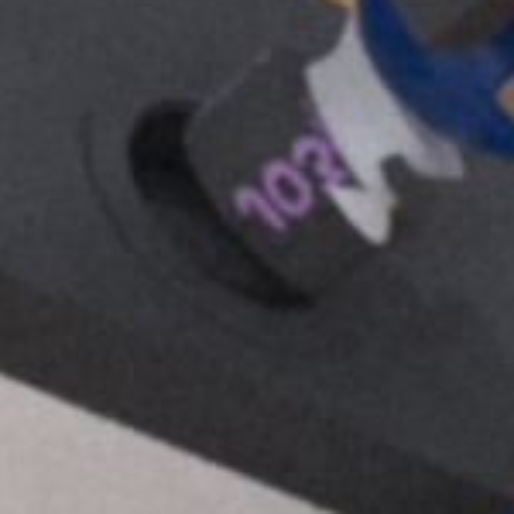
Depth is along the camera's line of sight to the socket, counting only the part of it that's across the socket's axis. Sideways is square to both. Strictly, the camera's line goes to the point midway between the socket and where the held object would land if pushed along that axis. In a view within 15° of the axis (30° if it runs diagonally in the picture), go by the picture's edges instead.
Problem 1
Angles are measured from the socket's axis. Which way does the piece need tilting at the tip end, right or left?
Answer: Right
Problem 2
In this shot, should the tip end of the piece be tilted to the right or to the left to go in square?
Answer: It should be tilted to the right.
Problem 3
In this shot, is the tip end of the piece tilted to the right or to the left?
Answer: It's tilted to the left.
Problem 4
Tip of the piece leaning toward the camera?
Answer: Yes
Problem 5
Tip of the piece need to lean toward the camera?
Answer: No
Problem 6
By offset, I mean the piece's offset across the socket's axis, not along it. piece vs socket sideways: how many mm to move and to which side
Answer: 2.6 mm, left
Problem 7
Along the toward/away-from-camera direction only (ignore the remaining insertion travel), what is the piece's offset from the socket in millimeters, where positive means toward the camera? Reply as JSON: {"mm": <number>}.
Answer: {"mm": 4.0}
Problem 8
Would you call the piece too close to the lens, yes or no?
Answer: Yes
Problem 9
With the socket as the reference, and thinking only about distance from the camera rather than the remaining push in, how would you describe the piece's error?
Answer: Closer to the camera than the target
